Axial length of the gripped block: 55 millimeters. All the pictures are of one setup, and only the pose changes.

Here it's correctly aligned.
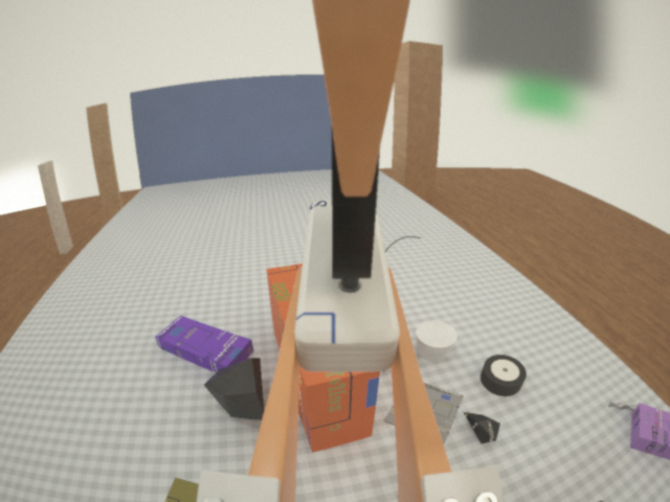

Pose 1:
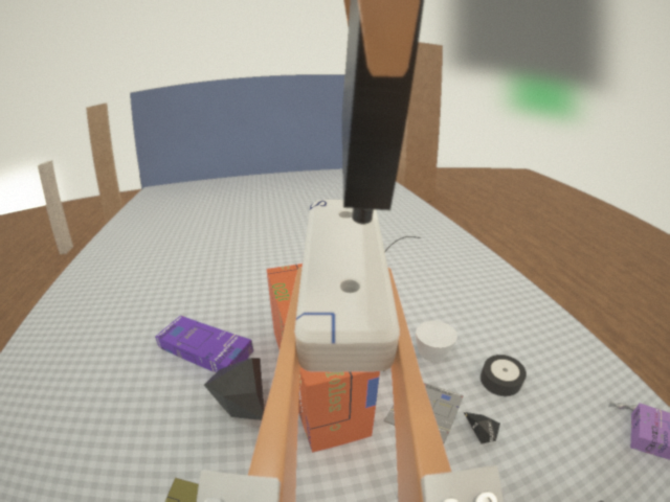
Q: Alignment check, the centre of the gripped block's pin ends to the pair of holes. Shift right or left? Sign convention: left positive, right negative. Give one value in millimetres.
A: 2.7

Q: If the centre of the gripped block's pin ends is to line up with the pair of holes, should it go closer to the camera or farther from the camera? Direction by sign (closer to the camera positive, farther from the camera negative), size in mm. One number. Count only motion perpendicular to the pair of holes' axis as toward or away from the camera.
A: -4.0

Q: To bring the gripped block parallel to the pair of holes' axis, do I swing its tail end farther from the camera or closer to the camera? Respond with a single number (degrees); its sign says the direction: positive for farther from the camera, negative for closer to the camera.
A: 7

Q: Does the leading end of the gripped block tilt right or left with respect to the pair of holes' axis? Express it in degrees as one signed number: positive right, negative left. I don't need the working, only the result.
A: -4
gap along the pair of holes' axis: 28.2 mm

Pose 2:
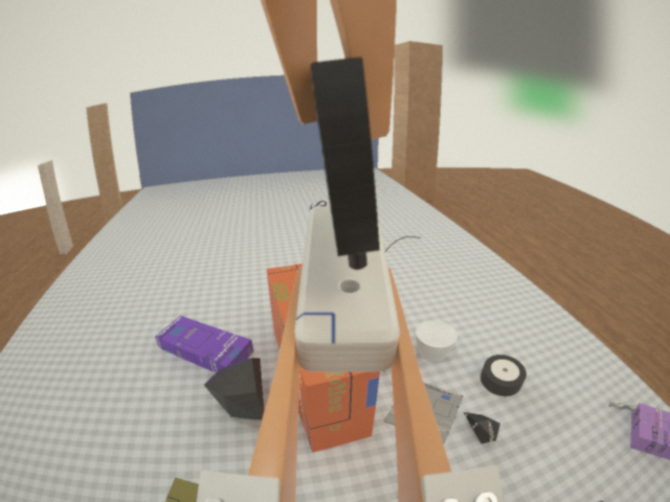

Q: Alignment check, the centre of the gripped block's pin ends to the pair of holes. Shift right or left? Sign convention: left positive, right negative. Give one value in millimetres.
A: 0.4

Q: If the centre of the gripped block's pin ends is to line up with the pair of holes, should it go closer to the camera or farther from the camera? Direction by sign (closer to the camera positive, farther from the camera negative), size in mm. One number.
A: -4.4

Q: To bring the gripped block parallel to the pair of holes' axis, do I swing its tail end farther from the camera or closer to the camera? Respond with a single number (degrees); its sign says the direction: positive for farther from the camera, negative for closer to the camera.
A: -5

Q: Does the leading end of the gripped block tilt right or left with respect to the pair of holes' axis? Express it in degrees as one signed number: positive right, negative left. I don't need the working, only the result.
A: 7
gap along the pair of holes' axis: 8.6 mm

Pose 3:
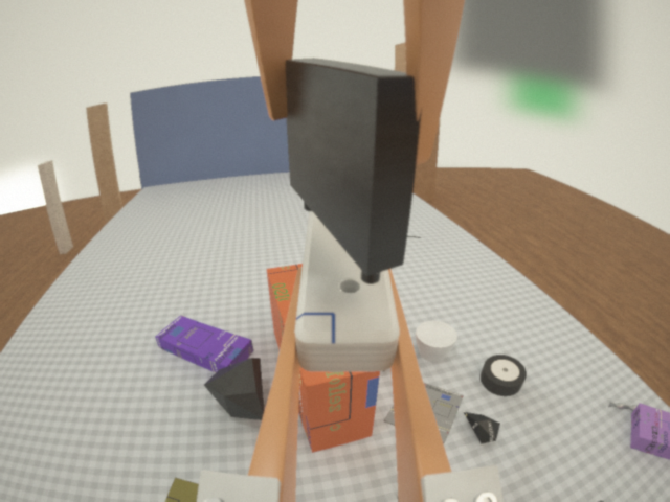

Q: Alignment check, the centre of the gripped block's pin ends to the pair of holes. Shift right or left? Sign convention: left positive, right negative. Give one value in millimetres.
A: -4.0

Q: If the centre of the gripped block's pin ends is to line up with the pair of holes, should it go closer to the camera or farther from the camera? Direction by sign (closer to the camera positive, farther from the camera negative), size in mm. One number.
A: -9.5

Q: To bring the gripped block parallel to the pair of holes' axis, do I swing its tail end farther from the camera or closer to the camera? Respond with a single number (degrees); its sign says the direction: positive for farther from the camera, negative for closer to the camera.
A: 0

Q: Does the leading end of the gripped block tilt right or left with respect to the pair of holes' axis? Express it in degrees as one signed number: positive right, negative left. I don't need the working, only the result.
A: 0
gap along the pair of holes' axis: 8.4 mm

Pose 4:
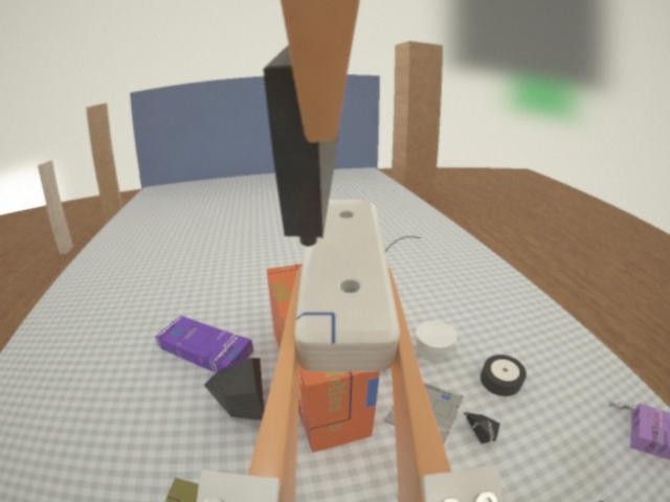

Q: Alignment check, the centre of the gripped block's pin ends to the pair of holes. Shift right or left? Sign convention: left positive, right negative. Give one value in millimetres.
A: -10.7

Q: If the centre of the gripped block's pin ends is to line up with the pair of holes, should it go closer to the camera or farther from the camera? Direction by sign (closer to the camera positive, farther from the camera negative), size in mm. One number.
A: 6.1

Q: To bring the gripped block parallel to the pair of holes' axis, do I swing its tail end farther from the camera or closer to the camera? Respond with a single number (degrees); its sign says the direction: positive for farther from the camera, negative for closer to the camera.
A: 9

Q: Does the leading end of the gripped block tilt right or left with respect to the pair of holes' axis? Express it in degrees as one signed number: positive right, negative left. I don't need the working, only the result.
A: 1
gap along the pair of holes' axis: 15.4 mm

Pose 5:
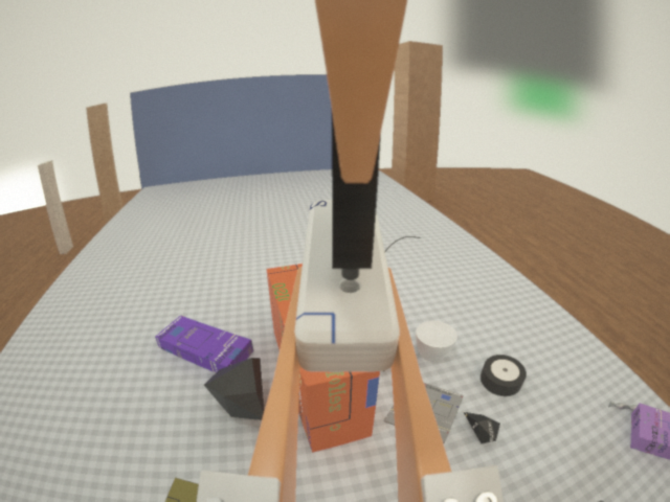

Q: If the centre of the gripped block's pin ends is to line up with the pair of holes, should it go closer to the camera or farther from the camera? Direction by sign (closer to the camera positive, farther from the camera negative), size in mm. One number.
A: 0.1

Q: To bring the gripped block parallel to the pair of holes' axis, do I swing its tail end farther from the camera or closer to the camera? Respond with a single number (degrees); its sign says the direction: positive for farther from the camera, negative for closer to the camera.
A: 0

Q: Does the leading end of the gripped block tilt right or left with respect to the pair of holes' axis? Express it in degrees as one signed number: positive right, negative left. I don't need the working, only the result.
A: 0
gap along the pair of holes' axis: 3.5 mm

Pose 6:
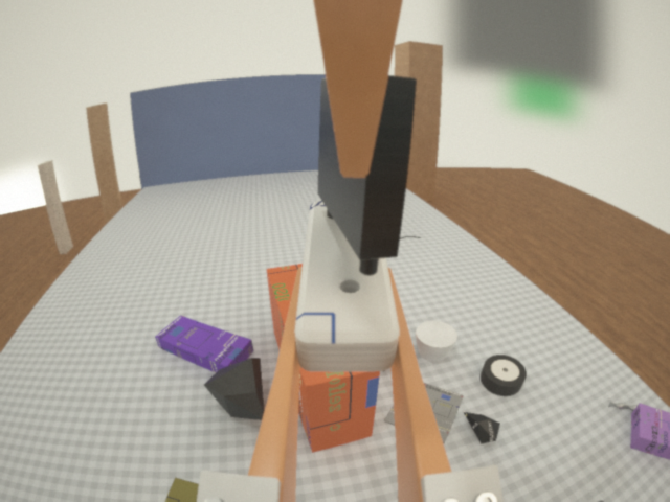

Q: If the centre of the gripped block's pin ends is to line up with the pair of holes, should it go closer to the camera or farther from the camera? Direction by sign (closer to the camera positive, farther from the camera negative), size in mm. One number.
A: -2.8

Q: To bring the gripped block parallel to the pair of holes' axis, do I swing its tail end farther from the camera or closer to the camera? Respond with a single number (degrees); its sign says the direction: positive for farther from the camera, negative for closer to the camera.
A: -9

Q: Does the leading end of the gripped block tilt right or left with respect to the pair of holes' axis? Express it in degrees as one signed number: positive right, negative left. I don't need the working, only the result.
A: -2
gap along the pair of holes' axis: 3.6 mm

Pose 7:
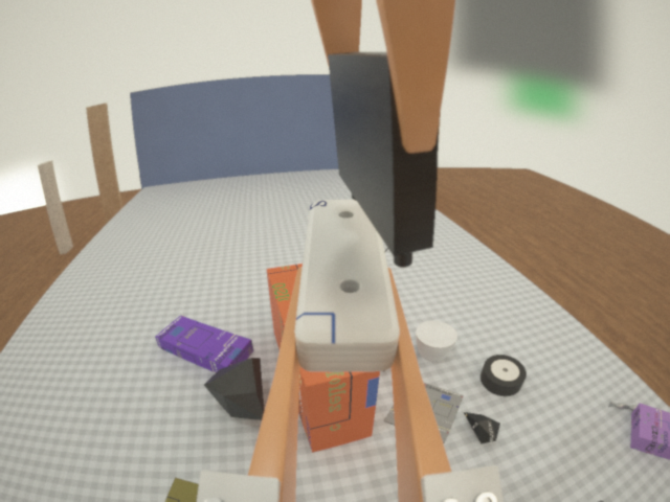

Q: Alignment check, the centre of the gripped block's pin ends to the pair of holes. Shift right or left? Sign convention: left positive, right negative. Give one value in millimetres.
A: 9.8

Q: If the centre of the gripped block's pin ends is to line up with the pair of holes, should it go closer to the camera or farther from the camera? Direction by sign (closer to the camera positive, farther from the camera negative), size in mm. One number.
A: -5.1

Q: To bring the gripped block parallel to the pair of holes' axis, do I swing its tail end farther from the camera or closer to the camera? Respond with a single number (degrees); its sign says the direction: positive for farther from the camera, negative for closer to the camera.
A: -1

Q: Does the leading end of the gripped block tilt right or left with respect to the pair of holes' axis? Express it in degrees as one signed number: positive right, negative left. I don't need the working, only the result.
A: 5
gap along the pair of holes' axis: 11.5 mm
